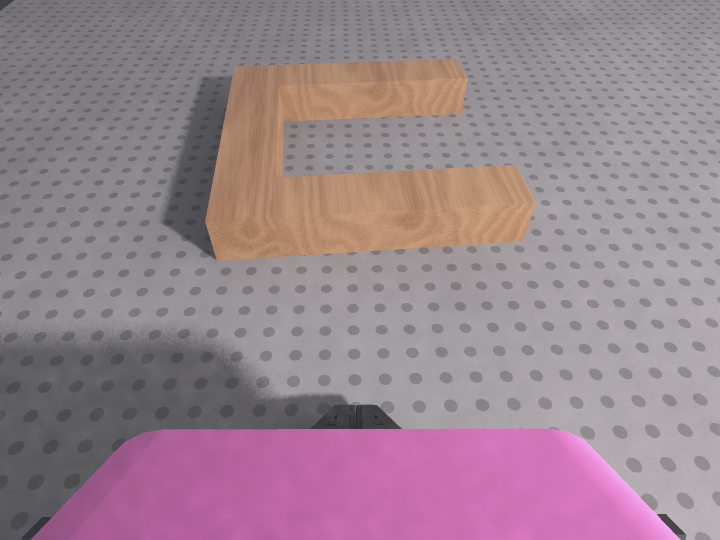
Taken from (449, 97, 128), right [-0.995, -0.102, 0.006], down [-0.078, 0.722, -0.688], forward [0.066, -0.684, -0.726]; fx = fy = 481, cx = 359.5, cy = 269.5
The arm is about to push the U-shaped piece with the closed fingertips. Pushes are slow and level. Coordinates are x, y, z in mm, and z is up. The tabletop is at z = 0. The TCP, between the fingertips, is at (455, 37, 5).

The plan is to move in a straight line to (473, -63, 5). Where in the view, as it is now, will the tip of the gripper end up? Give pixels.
(339, 189)

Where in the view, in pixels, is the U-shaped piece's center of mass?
(333, 142)

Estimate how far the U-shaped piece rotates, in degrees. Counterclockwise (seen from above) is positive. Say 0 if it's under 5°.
0

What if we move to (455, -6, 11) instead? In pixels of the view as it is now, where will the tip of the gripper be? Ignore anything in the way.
(371, 287)
